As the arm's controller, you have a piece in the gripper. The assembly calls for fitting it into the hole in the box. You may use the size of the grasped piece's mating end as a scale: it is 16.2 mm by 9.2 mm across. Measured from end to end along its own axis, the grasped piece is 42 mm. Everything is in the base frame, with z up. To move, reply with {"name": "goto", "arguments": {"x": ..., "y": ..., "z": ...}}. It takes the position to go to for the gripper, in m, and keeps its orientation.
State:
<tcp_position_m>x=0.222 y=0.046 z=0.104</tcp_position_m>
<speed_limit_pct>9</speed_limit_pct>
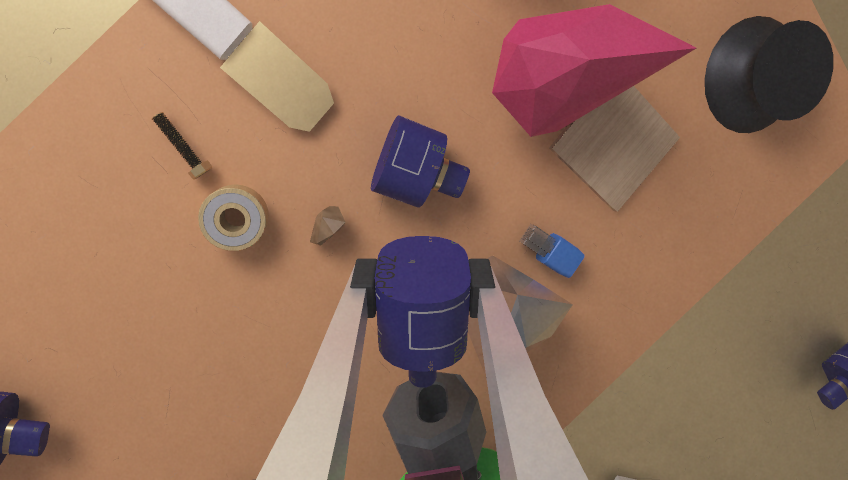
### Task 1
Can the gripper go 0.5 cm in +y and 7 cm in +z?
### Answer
{"name": "goto", "arguments": {"x": 0.222, "y": 0.051, "z": 0.174}}
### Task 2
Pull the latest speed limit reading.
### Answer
9%
